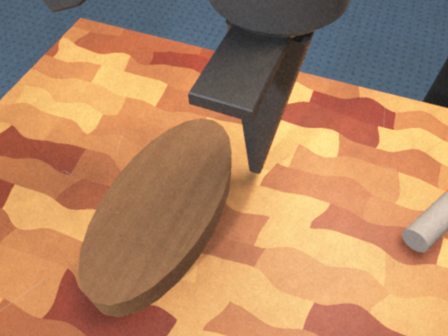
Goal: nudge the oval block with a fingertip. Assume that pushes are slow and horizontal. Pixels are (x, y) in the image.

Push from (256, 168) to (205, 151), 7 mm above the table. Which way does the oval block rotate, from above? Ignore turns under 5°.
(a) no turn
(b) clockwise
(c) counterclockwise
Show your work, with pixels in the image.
In the image, it goes mostly left.
The center of mass is at (164, 206).
The push's line passes above the center of mass.
Pushing left, above the center of mass, turns it counterclockwise.
Answer: c
